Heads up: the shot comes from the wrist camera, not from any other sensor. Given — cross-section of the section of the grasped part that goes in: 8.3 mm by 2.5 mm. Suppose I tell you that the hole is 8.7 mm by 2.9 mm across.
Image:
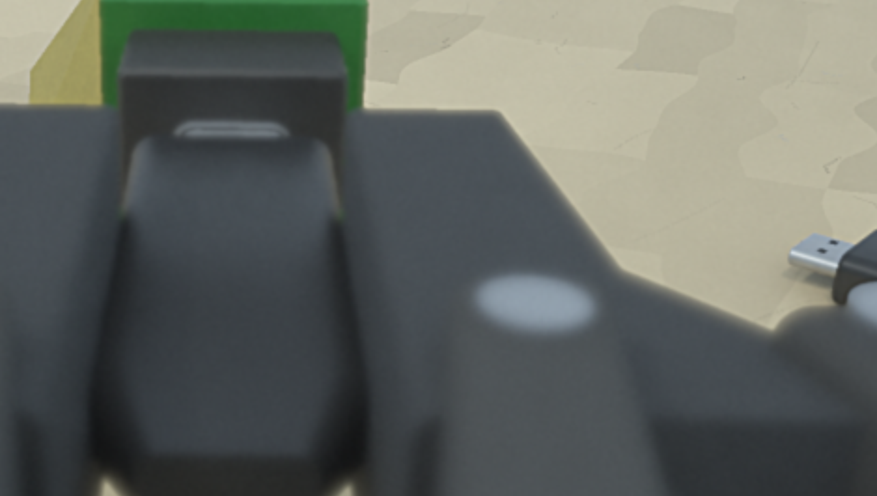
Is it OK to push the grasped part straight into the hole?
Yes. It's lined up and straight, so guide it straight in.
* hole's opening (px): (231, 145)
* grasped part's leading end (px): (232, 144)
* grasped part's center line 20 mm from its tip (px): (230, 249)
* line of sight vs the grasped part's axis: 20 deg
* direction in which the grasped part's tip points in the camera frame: [0.02, -0.40, 0.91]
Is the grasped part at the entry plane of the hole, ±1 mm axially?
yes
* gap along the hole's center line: 0.1 mm
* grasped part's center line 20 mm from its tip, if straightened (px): (230, 249)
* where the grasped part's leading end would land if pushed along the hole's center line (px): (232, 143)
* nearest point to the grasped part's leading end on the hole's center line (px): (231, 145)
